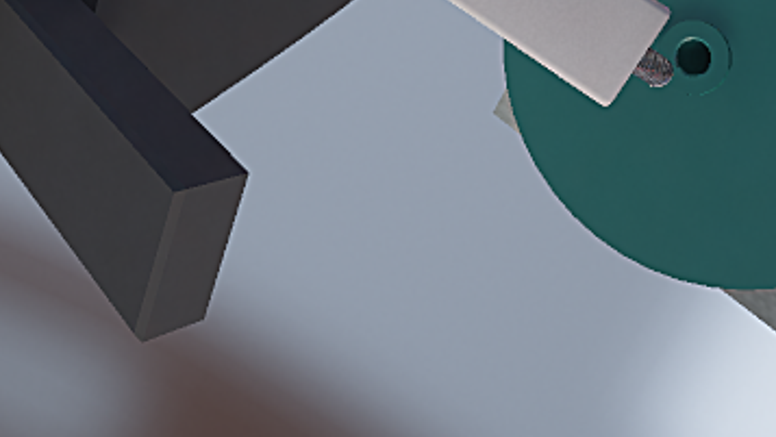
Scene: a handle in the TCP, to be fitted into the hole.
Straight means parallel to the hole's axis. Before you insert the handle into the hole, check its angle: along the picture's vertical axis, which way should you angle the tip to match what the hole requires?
Up

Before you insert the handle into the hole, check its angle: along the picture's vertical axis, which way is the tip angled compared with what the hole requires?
Down

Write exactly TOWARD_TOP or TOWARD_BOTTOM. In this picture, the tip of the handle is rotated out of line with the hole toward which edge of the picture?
TOWARD_BOTTOM

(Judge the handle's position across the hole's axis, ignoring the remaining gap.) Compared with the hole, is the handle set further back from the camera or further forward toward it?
Further back

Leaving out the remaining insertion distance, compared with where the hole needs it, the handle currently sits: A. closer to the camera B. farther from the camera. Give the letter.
B

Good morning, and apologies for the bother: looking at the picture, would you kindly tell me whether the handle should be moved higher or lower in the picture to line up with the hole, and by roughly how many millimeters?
Higher, by 4.3 mm

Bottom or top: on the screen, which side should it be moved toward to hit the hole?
top

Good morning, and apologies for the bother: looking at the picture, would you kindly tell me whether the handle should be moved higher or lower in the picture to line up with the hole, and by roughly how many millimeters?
Higher, by 4.3 mm

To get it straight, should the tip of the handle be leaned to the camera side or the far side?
Lean it 15° to the far side.

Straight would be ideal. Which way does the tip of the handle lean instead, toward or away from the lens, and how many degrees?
Toward the lens, 15°
